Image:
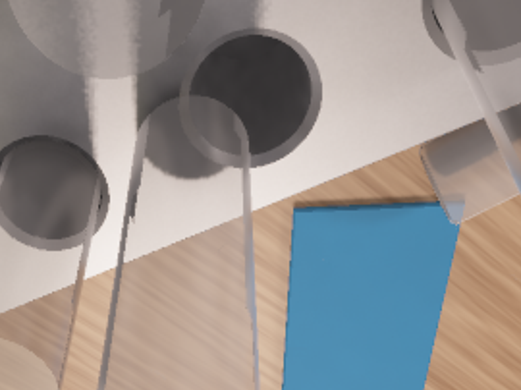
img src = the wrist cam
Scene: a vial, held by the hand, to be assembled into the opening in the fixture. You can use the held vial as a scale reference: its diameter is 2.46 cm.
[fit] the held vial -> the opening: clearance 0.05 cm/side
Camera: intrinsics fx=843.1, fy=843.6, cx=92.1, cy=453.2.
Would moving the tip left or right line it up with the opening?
right
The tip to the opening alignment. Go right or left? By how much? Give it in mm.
right, 12 mm
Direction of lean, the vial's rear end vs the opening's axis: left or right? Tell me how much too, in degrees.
right, 0.1°
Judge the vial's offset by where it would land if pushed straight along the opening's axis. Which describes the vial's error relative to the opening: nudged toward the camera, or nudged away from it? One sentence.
It's nudged away from the camera.
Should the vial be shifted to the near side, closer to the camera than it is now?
Yes
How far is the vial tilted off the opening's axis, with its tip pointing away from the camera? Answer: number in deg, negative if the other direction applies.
0.0
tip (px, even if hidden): (191, 150)
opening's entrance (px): (249, 102)
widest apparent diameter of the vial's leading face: 103 px
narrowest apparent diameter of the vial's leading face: 96 px
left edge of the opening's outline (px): (188, 105)
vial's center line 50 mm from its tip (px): (183, 284)
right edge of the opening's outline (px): (312, 99)
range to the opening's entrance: 19.4 cm
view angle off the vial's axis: 26.3°
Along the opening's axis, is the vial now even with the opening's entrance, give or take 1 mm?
no
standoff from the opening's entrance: 3 mm
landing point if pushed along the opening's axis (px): (191, 144)
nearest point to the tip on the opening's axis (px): (249, 108)
